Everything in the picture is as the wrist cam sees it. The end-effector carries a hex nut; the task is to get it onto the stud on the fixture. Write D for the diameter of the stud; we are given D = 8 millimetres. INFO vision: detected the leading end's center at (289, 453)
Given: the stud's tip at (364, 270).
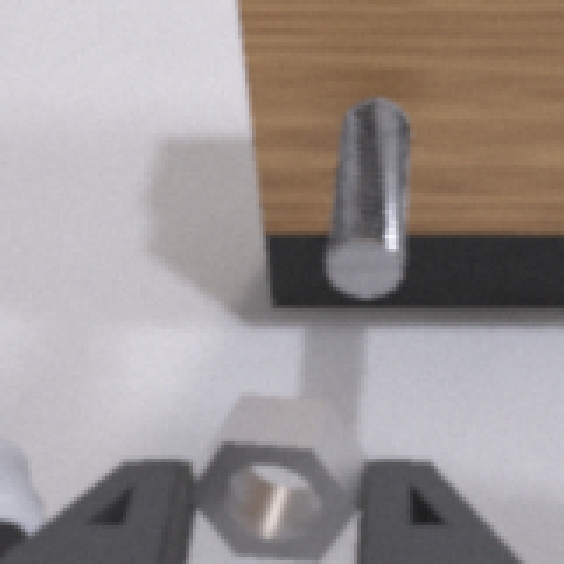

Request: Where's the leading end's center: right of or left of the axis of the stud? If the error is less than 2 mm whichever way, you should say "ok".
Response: Left
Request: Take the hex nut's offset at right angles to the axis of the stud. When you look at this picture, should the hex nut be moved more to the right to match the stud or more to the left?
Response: right
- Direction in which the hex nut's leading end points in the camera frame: [0.12, -0.57, 0.81]
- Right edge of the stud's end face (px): (402, 273)
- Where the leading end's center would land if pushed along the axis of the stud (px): (314, 249)
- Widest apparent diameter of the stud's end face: 75 px
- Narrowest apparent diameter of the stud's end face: 57 px
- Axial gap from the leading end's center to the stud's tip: 28.4 mm
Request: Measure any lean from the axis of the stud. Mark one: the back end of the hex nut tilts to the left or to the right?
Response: left
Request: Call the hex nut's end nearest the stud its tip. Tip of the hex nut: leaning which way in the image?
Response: Right
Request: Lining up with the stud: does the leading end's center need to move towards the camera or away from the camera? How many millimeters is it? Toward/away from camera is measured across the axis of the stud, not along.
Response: Away, 2.1 mm
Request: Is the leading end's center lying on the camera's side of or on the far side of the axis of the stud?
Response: Camera's side
